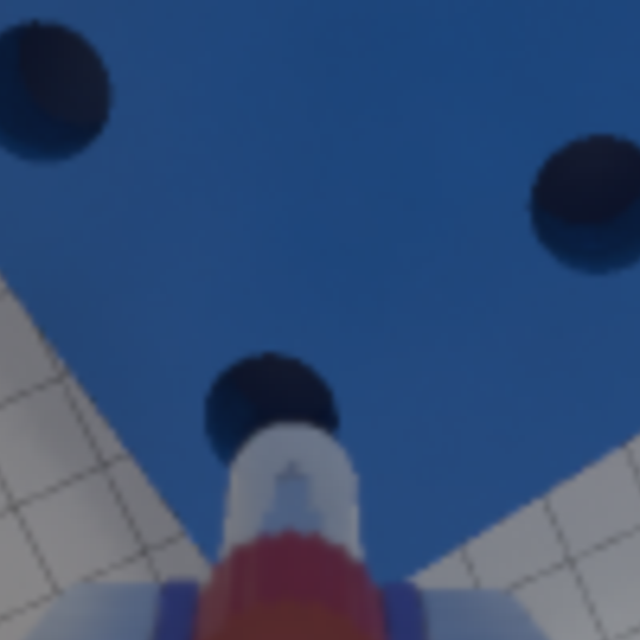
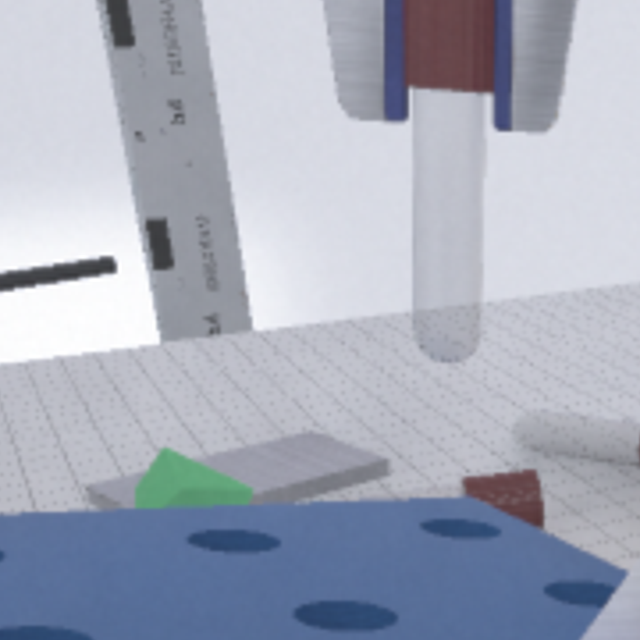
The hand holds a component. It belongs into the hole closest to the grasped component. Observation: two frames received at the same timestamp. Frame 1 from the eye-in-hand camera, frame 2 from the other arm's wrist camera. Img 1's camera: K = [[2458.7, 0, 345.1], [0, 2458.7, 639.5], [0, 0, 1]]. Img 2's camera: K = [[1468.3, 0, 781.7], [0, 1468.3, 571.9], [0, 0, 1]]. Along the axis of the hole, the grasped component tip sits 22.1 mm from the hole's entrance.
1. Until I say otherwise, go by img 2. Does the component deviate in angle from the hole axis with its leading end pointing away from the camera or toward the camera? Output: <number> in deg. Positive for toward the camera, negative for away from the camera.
-1

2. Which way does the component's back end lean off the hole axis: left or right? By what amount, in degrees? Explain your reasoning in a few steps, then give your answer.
Leading end at (447, 362)
30 mm back along its center line: (449, 116)
If it were straight, that would be at (466, 118)
The difference has a component of 17.0 px left
At about 8.46 px/mm, that's 17.0 / 8.46 = 2.0 mm
Its back end leans asin(2.0 / 30) = 4° that way, so its leading end points right
Answer: Left, 4°

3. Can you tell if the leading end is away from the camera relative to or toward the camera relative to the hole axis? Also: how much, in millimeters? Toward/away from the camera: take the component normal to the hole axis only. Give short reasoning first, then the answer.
Img 2: leading end at (447, 362), hole at (461, 528)
Img 1: leading end at (292, 471), hole at (270, 419)
Let g be the gap along the axis, d the offset away from img 2's camera, and s the offset to the right in img 2
s ≈ -3.4 mm
In img 2 it looks 21.0 mm out along the axis: 0.97 g + 0.24 d = 21.0
In img 1 it looks 3.0 mm out along the axis: 0.27 g + 0.9 d + 0.35 s = 3.0
Solving: g = 22.1 mm, d = -2.0 mm
Answer: Toward, 2.0 mm
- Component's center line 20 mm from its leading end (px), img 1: (291, 553)
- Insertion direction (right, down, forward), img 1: [0.05, -0.35, 0.94]
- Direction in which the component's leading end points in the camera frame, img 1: [-0.02, -0.32, 0.95]
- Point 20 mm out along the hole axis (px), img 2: (473, 379)
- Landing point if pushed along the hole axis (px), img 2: (434, 530)
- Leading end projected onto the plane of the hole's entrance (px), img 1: (312, 391)
